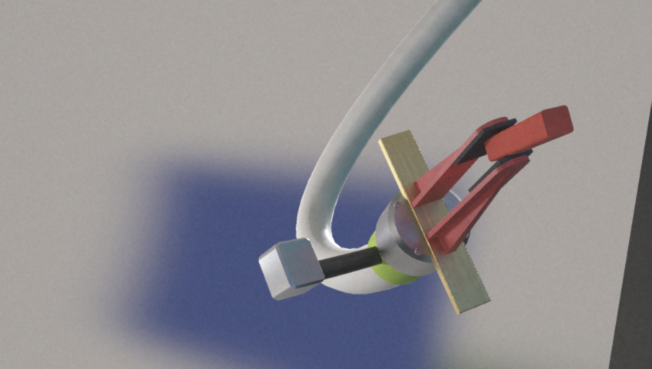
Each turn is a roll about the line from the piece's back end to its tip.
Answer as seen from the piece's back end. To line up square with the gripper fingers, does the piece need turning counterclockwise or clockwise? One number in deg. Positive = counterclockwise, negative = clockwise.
-8

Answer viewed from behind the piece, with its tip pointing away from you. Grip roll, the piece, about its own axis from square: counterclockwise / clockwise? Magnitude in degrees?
8 deg counterclockwise

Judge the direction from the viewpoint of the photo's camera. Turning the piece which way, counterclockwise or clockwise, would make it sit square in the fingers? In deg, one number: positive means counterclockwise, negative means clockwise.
8

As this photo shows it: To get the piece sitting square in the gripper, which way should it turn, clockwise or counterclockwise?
Counterclockwise
